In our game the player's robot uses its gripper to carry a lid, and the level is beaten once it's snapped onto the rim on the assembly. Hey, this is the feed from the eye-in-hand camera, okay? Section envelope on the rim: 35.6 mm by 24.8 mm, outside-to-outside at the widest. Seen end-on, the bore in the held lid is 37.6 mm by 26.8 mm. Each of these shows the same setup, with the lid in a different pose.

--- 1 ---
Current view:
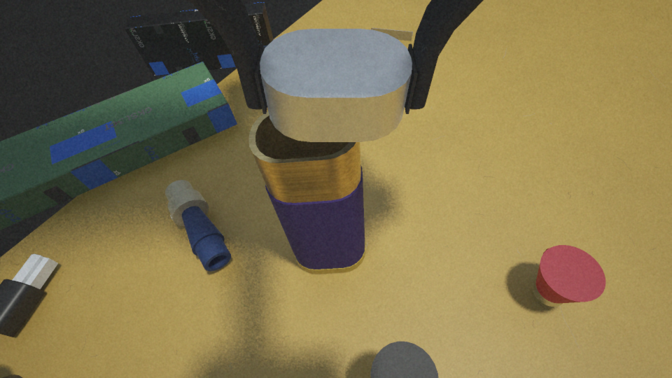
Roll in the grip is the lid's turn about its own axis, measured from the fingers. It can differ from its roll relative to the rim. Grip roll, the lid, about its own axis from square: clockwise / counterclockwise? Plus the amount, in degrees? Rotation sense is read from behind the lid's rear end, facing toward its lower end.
0.0°
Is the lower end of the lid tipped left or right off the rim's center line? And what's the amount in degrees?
left, 4.7°
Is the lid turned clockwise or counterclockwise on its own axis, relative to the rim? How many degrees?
clockwise, 1.7°
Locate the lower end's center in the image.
(335, 106)
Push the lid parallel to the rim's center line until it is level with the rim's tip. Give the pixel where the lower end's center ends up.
(338, 126)
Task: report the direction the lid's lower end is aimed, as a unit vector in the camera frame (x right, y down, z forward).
[0.00, 0.56, 0.83]
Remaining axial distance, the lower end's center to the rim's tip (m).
0.009 m

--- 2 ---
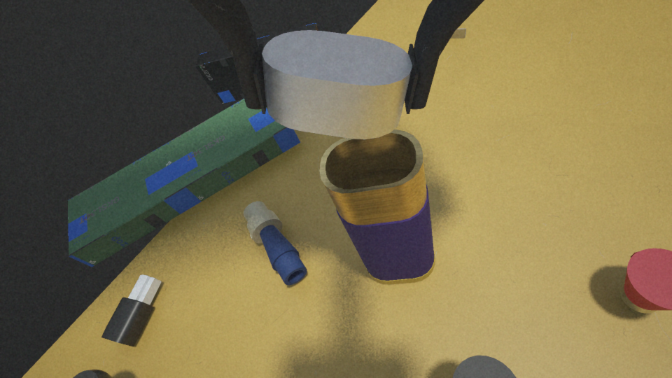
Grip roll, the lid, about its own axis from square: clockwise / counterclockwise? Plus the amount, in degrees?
clockwise, 9.3°
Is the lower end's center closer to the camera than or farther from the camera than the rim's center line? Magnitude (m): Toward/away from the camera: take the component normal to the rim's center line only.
farther, 0.005 m
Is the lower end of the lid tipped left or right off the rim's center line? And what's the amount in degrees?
left, 20.4°
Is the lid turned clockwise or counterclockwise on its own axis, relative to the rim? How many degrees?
clockwise, 8.2°
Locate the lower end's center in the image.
(334, 107)
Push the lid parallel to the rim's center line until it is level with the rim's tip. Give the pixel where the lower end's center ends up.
(351, 155)
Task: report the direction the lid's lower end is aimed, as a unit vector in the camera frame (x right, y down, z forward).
[-0.07, 0.70, 0.71]
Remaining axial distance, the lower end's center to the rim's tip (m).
0.023 m

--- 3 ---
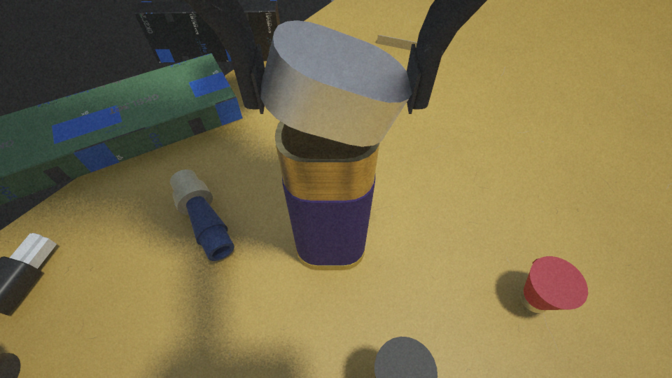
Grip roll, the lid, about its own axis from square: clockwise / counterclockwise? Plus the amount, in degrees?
counterclockwise, 1.2°
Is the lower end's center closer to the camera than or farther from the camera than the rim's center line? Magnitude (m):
closer, 0.003 m
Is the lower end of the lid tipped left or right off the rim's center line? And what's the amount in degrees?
left, 21.1°
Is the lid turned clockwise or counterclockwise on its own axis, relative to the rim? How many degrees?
0.0°
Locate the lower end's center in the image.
(326, 106)
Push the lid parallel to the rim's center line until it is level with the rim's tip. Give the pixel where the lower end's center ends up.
(327, 140)
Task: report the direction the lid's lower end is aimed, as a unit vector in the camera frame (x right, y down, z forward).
[-0.36, 0.61, 0.71]
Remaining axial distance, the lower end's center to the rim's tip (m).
0.015 m

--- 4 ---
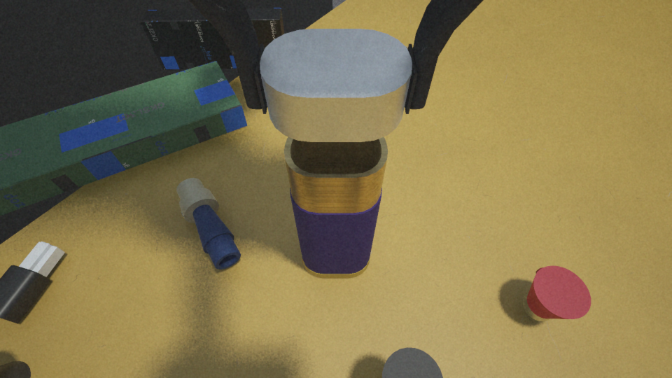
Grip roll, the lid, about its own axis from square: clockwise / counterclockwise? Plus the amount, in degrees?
0.0°
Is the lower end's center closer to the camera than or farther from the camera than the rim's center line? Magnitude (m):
0.000 m
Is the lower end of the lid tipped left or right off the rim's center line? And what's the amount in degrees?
0.0°
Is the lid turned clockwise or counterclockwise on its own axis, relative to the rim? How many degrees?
0.0°
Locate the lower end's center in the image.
(335, 106)
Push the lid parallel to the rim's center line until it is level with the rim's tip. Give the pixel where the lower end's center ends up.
(335, 148)
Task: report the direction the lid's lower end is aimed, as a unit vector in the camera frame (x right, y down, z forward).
[0.00, 0.56, 0.83]
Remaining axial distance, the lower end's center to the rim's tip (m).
0.019 m

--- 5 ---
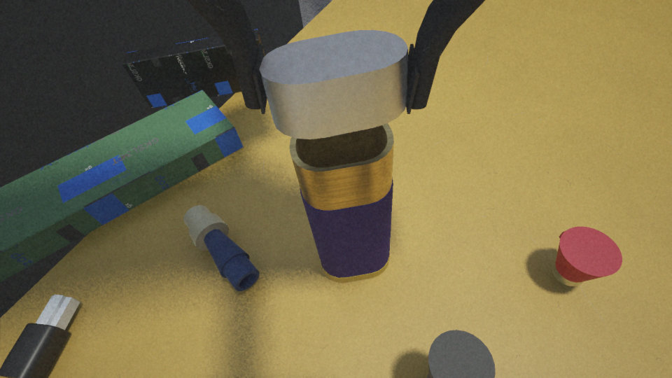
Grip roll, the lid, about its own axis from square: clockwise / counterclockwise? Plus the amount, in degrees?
counterclockwise, 10.7°
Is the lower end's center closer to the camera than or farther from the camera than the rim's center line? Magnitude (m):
closer, 0.003 m
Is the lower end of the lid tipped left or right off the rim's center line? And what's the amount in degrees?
right, 0.5°
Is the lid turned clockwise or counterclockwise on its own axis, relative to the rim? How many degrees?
counterclockwise, 3.6°
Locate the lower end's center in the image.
(339, 107)
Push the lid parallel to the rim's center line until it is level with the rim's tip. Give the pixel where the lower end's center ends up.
(343, 146)
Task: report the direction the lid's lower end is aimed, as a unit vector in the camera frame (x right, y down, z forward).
[0.12, 0.73, 0.68]
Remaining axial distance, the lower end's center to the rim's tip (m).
0.017 m

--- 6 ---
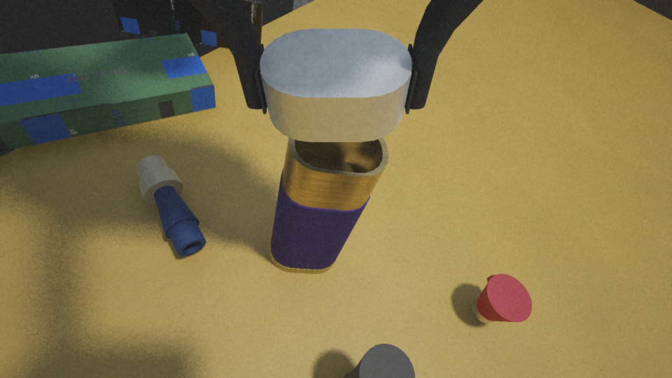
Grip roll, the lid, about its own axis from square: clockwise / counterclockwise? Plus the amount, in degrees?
0.0°
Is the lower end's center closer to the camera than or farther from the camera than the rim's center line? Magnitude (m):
closer, 0.003 m
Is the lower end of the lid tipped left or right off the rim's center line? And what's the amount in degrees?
right, 12.1°
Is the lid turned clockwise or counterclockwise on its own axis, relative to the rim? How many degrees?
clockwise, 1.0°
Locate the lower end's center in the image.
(336, 106)
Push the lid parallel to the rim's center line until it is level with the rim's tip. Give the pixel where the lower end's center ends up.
(324, 146)
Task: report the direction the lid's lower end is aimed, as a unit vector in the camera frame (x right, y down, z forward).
[0.00, 0.56, 0.83]
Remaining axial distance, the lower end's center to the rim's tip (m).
0.019 m
